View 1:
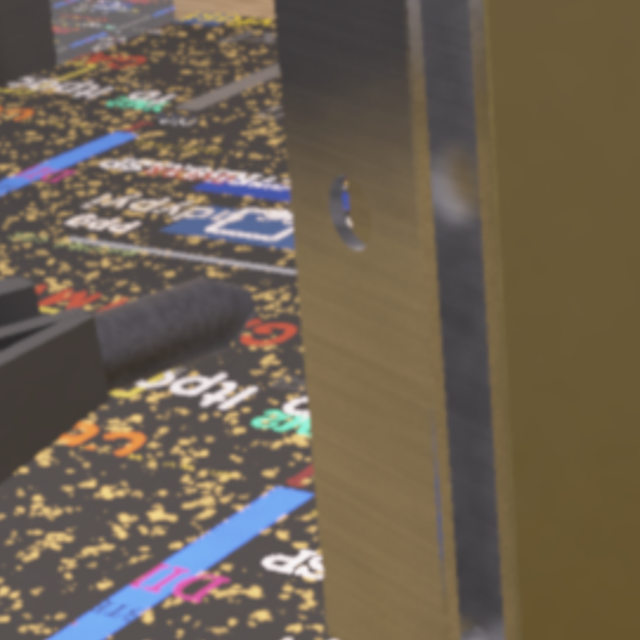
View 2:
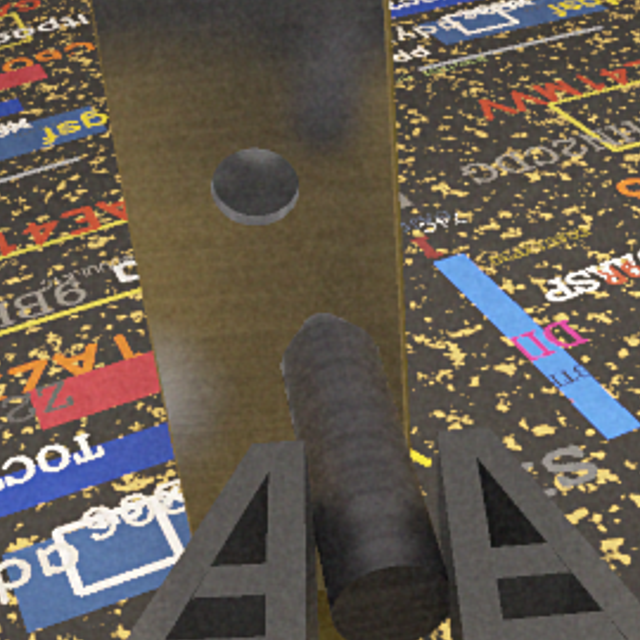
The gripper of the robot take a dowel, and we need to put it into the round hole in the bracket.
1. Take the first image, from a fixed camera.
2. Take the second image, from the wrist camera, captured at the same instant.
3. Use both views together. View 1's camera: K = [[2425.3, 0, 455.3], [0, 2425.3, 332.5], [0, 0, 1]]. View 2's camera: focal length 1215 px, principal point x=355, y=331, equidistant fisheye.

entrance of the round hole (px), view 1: x=350, y=212
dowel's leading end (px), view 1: x=246, y=302
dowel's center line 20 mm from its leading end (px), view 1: x=116, y=348
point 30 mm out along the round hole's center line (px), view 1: x=150, y=266
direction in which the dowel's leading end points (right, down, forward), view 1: [0.72, -0.28, 0.63]
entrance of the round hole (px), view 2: x=255, y=187
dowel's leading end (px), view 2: x=321, y=328
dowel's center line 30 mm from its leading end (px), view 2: x=374, y=535
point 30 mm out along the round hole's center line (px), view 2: x=244, y=345
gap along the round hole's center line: 20.7 mm
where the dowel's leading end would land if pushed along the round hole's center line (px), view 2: x=319, y=223
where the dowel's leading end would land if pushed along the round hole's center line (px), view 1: x=382, y=263
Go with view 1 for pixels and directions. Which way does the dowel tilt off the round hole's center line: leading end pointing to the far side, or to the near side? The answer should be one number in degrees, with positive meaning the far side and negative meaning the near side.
7
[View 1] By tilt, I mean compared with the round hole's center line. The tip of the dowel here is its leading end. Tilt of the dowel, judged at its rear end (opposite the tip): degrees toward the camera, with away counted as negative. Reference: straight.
7°
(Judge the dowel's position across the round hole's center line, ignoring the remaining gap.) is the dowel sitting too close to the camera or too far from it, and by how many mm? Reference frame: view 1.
too close to the camera, 4.5 mm
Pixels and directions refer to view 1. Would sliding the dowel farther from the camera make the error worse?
No
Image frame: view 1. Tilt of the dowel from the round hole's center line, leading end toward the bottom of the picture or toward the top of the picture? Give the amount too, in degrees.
up, 3 degrees
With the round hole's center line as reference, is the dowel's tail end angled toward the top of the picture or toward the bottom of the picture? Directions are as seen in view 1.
down
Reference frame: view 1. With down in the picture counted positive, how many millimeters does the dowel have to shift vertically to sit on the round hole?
-7.5 mm
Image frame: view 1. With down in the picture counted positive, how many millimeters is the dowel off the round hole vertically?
7.5 mm
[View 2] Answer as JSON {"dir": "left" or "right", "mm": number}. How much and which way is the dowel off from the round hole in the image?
{"dir": "right", "mm": 7.5}
